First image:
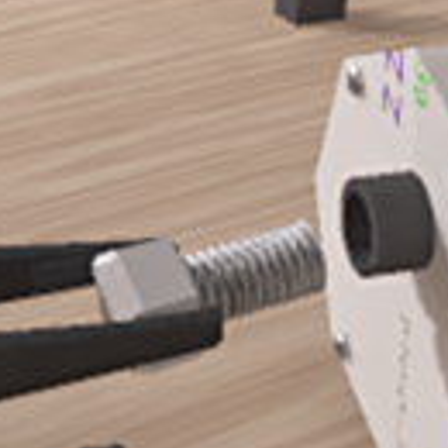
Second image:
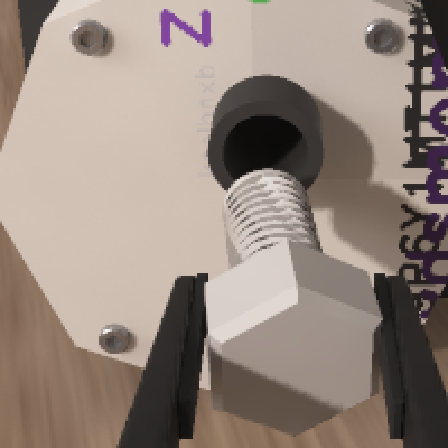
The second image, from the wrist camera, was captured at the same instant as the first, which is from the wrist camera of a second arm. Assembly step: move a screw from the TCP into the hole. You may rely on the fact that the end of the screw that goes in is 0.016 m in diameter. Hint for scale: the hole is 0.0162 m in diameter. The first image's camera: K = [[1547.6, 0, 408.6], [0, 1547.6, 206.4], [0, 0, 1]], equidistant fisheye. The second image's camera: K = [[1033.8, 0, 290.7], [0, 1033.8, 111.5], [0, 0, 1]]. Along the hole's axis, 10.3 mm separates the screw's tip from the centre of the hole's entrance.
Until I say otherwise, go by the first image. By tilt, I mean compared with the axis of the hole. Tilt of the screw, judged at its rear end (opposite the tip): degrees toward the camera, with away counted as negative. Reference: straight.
4°
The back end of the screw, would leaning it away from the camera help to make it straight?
Yes
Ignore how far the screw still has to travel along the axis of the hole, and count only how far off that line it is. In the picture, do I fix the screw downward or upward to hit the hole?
Fix it upward in the picture.
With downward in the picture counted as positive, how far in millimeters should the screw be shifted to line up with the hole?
-4.6 mm
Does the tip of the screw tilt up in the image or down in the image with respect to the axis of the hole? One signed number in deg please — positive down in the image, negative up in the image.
-8
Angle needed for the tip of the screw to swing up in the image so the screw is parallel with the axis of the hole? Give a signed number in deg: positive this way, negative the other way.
-8
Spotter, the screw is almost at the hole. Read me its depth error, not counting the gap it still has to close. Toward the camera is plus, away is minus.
-2.3 mm
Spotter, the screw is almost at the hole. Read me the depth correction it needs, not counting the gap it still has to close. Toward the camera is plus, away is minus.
+2.3 mm
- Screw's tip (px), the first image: (311, 256)
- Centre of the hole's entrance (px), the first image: (357, 228)
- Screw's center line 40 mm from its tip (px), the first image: (136, 310)
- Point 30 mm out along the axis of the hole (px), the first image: (222, 246)
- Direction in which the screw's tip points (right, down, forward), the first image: [0.86, -0.26, 0.45]
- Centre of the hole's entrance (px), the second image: (265, 154)
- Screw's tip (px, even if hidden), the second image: (265, 204)
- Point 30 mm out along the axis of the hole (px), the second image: (261, 233)
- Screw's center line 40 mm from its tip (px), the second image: (293, 352)
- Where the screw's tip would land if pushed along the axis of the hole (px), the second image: (266, 179)
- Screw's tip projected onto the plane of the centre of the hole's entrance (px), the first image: (357, 250)
